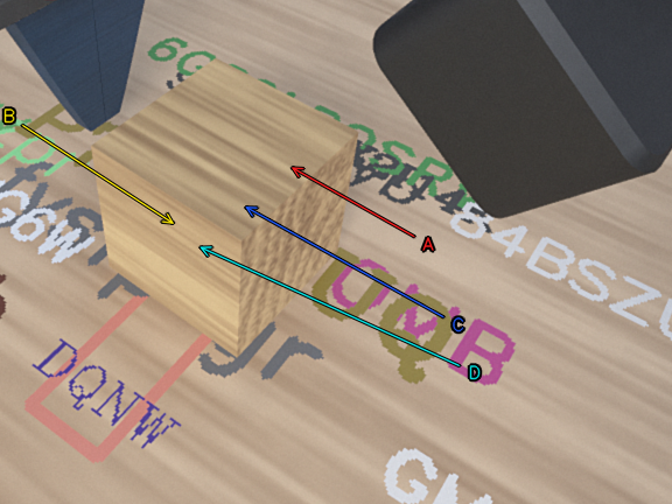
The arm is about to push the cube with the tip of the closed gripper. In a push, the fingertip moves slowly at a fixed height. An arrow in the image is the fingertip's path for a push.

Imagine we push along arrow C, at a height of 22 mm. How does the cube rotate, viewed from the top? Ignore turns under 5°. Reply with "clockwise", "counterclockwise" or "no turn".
no turn
